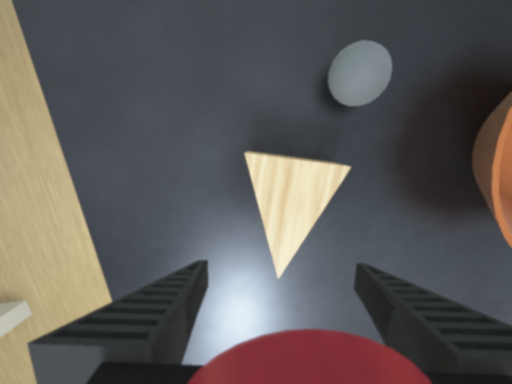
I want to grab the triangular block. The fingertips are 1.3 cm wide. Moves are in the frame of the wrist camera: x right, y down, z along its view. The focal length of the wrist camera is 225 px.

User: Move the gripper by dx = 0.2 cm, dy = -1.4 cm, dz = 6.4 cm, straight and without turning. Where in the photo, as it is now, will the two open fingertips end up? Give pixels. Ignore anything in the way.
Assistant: (228, 224) and (319, 226)

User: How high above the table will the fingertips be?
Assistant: 1.4 cm

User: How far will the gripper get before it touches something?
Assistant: All the way
